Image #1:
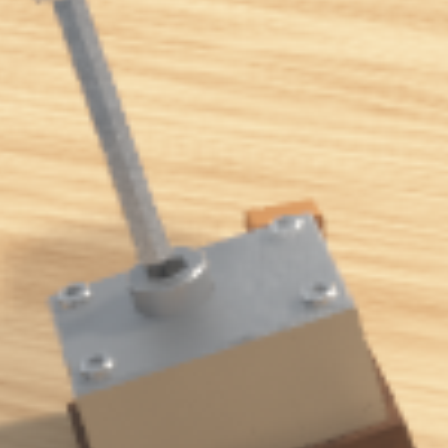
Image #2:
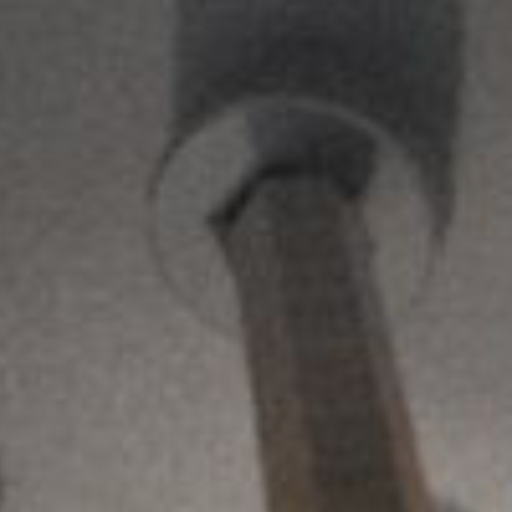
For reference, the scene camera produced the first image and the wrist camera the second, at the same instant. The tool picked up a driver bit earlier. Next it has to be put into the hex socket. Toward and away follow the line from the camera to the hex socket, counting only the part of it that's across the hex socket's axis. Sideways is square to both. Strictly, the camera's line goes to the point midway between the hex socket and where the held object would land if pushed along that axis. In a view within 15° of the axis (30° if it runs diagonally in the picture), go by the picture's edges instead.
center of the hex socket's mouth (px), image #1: (165, 267)
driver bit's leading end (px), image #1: (156, 261)
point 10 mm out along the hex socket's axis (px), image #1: (151, 221)
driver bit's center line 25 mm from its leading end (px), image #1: (113, 134)
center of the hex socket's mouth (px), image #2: (291, 232)
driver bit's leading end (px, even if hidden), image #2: (296, 226)
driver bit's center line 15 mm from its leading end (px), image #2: (324, 374)
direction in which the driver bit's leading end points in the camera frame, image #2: [-0.27, -0.43, 0.86]
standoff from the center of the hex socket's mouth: 1.5 mm
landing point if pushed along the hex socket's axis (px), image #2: (301, 213)
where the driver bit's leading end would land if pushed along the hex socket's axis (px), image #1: (158, 268)
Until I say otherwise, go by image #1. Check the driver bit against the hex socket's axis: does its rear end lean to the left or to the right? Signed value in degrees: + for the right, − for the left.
-1
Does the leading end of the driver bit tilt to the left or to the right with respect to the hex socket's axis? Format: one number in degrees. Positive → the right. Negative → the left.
1
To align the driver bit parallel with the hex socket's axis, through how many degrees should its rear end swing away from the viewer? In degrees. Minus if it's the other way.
-15
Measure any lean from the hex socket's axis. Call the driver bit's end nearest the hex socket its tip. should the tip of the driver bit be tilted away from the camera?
yes
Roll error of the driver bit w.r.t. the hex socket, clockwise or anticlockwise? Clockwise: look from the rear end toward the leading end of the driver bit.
anticlockwise
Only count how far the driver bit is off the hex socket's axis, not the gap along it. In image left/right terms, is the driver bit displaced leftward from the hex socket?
Yes
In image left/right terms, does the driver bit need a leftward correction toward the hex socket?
No
